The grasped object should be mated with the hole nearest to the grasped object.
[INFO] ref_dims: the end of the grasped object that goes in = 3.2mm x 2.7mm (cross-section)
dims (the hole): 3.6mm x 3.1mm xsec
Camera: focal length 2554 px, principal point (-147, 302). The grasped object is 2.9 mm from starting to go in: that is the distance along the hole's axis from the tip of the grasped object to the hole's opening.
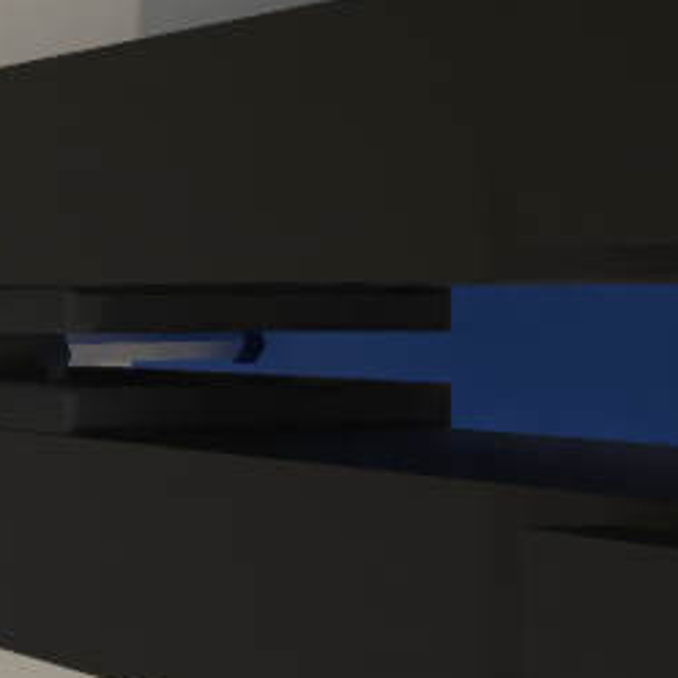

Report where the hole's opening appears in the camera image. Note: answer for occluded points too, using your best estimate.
(245, 344)
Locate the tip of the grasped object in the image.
(228, 340)
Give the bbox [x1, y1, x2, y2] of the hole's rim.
[226, 324, 265, 364]
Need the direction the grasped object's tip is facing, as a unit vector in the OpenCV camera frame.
[0.60, 0.00, 0.80]
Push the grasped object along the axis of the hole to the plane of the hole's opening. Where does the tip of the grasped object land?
(245, 343)
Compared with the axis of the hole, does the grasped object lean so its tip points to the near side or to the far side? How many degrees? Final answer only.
1 deg to the near side
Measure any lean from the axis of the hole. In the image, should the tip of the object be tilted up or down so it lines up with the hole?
down
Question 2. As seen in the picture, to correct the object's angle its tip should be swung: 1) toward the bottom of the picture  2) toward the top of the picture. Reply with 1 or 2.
1
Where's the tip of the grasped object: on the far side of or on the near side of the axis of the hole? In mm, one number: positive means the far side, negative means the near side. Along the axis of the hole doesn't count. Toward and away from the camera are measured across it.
0.1
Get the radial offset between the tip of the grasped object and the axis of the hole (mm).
0.1
